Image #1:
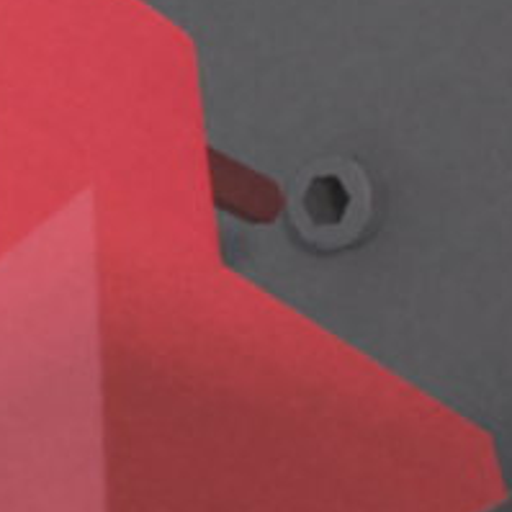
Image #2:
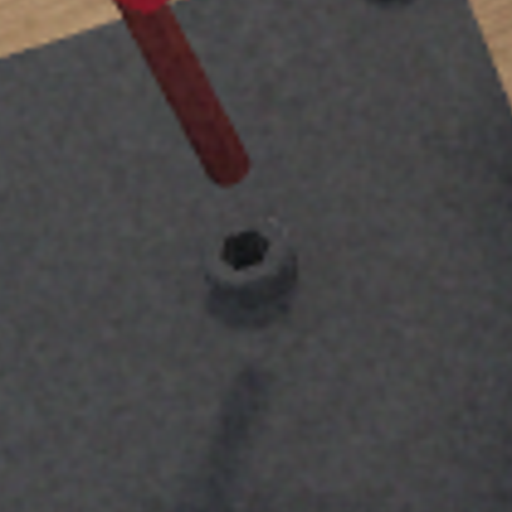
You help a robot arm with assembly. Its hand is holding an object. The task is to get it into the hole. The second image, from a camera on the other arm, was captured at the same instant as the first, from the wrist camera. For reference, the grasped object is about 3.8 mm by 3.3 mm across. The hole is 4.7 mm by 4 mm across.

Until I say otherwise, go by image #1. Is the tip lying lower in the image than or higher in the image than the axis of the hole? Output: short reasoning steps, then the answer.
Tip at [265, 203], hole at [325, 200]
Gap along the axis ≈ 9.8 mm
Pushed straight in, it lands at [331, 211]
Its miss has a component of 10.6 px down in the image
Scale that way ≈ 12.24 px/mm
Offset = 10.6 / 12.24 = 0.9 mm
So: lower
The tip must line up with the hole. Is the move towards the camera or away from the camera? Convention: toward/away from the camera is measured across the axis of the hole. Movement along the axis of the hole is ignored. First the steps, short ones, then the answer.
Image #1: tip at [265, 203], hole at [325, 200]
Image #2: tip at [232, 173], hole at [244, 249]
Let g be the gap along the axis, d the offset away from image #1's camera, and s the offset downward in image #1
s ≈ 0.9 mm
In image #1 it looks 4.5 mm out along the axis: 0.52 g + 0.85 d - 0.01 s = 4.5
In image #2 it looks 6.3 mm out along the axis: 0.65 g - 0.56 d - 0.51 s = 6.3
Solving: g = 9.8 mm, d = -0.7 mm
So: away
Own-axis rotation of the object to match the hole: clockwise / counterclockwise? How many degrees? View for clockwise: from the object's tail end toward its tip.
2° counterclockwise
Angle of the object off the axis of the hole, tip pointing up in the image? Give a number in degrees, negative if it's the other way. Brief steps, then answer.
Tip at [265, 203]
10 mm back along its center line: [197, 169]
If it were straight, that would be at [188, 195]
The difference has a component of 26.4 px up in the image
At about 13.77 px/mm, that's 26.4 / 13.77 = 1.9 mm
Its tail end leans asin(1.9 / 10) = 11° that way, so its tip points down in the image
So: -11
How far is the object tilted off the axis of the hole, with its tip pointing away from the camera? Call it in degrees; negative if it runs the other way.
2
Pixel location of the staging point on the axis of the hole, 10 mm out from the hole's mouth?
[257, 191]
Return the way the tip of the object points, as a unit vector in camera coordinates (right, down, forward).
[0.61, 0.32, 0.73]
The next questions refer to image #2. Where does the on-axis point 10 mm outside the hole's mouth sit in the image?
[218, 175]
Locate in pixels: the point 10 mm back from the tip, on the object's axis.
[186, 89]
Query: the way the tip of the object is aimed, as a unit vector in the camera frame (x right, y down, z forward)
[0.39, 0.71, 0.59]
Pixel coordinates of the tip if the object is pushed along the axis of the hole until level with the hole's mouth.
[257, 245]
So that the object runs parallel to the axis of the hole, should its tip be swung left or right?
left
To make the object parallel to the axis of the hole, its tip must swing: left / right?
left
